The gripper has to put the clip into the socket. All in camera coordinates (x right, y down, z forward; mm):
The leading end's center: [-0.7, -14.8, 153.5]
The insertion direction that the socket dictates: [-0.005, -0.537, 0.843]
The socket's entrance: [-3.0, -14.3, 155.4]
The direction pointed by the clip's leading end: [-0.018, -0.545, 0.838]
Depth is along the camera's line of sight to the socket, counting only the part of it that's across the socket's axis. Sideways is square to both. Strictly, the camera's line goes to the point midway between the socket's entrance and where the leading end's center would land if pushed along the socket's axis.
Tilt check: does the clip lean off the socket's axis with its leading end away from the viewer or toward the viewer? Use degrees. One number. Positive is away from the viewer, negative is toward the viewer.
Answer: -1
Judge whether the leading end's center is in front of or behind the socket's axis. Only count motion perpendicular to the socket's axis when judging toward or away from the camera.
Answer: In front
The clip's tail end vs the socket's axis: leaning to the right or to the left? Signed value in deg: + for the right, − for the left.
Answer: 1
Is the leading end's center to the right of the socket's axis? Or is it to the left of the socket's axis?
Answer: Right
